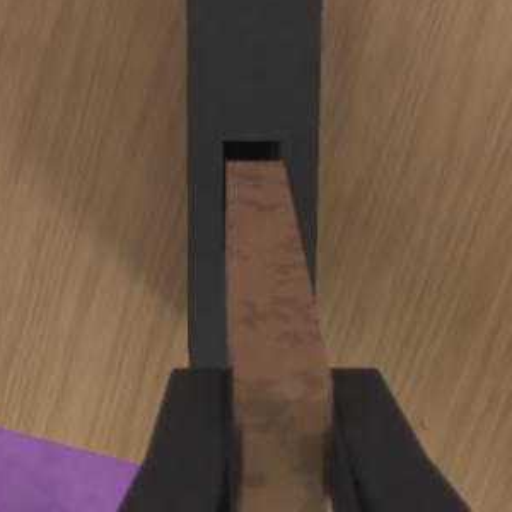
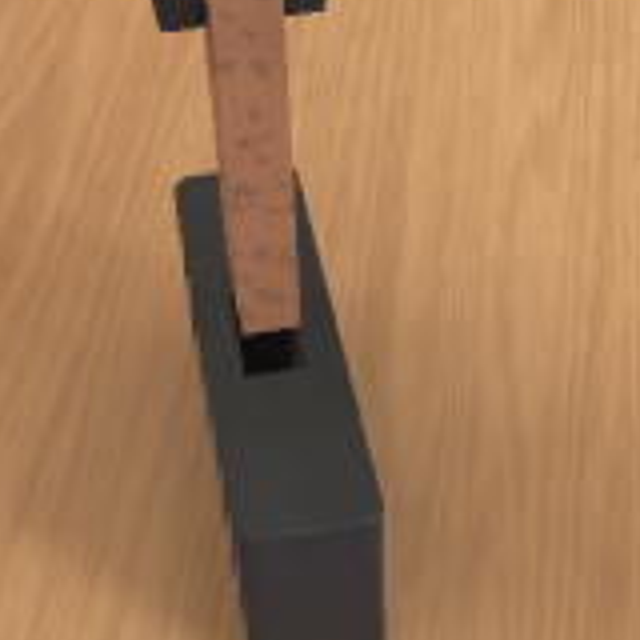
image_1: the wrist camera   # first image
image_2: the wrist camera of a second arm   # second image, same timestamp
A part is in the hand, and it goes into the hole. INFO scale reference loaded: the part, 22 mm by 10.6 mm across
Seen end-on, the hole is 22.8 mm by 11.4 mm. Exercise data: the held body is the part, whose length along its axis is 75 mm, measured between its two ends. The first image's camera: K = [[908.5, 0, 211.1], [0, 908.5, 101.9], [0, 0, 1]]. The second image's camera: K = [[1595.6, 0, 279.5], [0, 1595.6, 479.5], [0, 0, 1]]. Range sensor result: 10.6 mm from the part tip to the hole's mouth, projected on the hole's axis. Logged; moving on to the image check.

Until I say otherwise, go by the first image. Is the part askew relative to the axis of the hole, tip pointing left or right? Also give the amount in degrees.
Right, 0.8 degrees
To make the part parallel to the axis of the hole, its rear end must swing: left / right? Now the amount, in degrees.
Right, 0.8 degrees
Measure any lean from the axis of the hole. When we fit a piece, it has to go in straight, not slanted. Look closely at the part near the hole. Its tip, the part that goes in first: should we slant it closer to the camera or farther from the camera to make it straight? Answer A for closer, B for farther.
B
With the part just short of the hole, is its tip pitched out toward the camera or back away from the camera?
Out toward the camera
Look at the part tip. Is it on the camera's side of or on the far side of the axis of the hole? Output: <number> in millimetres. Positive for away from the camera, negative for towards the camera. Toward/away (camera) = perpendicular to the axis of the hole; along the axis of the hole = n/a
0.4
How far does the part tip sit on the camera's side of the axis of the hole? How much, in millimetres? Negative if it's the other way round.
-0.4
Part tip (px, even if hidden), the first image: (253, 214)
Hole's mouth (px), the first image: (251, 196)
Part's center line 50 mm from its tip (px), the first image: (268, 356)
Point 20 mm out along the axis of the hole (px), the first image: (255, 228)
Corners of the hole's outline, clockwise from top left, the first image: (222, 141), (280, 141), (279, 250), (222, 250)
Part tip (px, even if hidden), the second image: (263, 289)
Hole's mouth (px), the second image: (266, 329)
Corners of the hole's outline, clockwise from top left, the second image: (228, 294), (286, 285), (306, 367), (244, 376)
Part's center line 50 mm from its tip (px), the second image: (245, 74)
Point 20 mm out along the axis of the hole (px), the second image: (259, 249)
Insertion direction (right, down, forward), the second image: [0.06, 0.65, 0.75]
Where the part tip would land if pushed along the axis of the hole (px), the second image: (266, 331)
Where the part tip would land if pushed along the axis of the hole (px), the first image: (251, 198)
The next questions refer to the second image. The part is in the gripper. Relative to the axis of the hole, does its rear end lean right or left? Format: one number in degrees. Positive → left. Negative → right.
-0.3
